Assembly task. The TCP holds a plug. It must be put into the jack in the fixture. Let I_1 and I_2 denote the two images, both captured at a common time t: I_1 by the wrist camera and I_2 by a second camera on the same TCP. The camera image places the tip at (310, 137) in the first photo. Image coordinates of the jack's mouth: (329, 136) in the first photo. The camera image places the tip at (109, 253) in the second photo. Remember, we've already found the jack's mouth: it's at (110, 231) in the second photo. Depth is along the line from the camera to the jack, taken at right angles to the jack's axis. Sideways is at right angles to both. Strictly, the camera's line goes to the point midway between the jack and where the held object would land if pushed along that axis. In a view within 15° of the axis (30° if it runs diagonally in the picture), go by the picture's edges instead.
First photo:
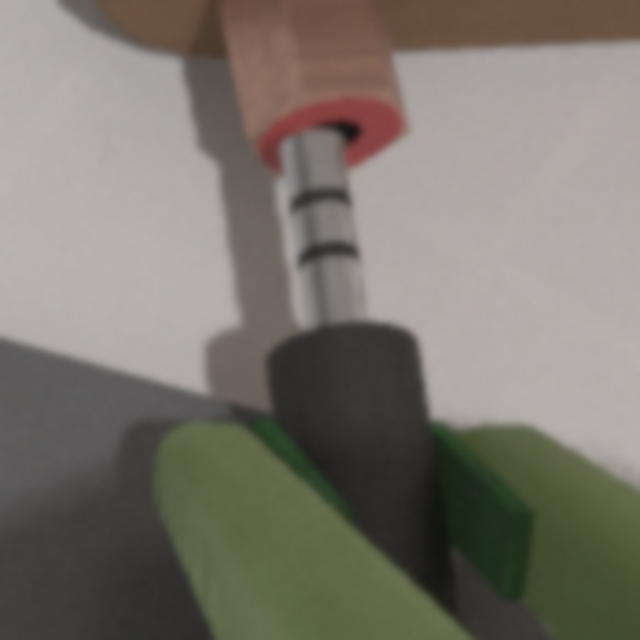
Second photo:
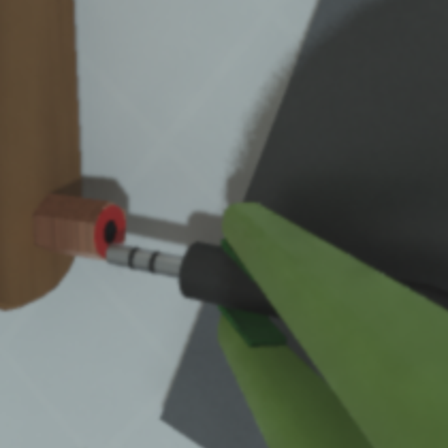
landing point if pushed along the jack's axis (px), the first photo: (304, 110)
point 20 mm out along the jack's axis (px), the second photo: (227, 249)
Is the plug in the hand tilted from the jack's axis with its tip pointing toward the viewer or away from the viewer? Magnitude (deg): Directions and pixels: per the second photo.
toward, 4°
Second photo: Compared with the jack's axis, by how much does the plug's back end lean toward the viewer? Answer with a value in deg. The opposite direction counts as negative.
-4
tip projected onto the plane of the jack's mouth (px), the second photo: (99, 251)
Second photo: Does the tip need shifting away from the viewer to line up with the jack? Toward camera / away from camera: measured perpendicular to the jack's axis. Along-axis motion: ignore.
yes
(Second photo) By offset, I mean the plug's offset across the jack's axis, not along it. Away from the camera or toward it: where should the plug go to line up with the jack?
Away from it
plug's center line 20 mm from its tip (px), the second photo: (231, 277)
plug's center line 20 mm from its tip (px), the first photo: (355, 451)
